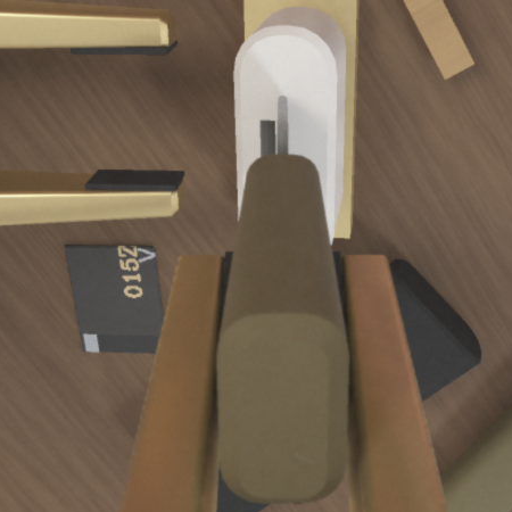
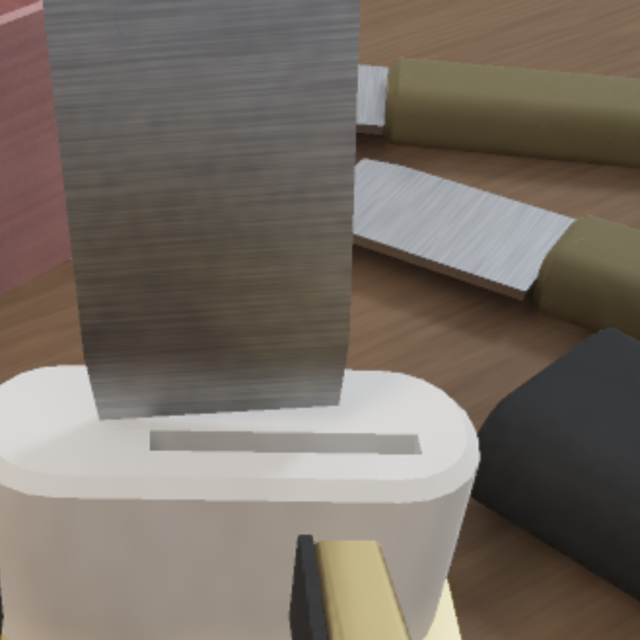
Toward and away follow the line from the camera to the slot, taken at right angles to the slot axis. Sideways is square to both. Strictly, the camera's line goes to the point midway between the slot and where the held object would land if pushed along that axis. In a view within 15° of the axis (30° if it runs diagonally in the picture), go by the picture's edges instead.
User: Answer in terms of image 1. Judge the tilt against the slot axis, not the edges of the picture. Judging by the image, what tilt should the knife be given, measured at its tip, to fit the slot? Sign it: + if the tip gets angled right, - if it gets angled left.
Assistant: 5°

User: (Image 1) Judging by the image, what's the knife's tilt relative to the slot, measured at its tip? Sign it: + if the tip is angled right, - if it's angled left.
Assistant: -5°

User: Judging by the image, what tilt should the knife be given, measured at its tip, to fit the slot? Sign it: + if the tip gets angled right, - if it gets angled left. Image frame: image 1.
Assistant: 5°

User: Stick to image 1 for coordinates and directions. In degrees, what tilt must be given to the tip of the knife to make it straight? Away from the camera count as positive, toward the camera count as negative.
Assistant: -8°

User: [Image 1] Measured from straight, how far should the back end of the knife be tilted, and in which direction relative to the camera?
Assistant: 8°, away from the camera

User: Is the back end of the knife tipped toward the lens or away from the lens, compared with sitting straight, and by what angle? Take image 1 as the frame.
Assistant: Toward the lens, 8°

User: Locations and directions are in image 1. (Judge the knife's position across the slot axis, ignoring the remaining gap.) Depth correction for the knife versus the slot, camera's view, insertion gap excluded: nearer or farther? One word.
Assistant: farther
